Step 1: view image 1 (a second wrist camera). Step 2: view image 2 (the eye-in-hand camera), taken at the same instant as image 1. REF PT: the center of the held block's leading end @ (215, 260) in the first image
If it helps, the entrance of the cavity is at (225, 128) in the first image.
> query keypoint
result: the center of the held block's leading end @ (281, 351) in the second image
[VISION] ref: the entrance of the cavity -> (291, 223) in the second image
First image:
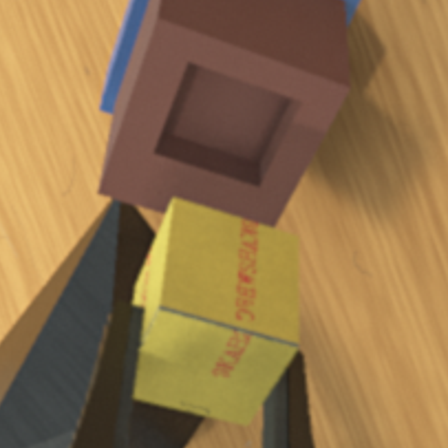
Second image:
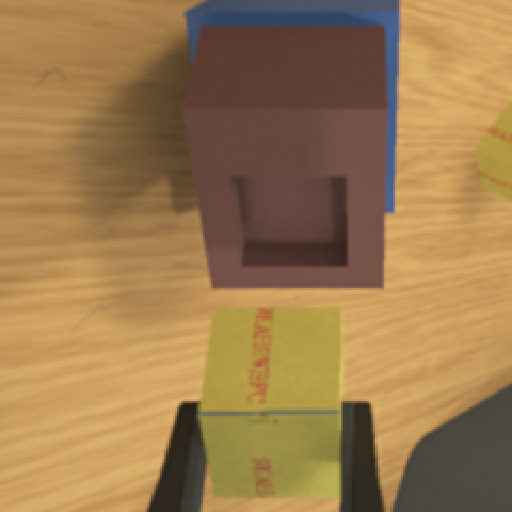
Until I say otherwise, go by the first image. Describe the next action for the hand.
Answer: It's lined up and straight, so push it straight in.
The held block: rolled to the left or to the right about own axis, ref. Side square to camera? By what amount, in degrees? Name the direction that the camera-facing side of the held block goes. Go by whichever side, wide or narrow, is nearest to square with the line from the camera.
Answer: 16 degrees right
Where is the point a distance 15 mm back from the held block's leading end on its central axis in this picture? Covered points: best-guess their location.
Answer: (209, 341)
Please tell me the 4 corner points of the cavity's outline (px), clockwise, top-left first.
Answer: (188, 61), (302, 101), (259, 187), (152, 153)
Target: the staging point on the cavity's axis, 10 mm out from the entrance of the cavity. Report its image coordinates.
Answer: (222, 168)
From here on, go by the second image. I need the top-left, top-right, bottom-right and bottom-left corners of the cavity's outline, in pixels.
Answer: (229, 176), (346, 176), (348, 266), (241, 266)
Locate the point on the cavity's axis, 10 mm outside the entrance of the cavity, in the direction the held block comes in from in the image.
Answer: (288, 262)
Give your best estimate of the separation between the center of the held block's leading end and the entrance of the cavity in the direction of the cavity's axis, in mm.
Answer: 30
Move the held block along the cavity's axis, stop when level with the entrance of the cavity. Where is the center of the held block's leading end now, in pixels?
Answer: (291, 223)
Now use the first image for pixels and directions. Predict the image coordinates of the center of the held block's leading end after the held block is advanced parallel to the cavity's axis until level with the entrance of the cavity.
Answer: (225, 128)
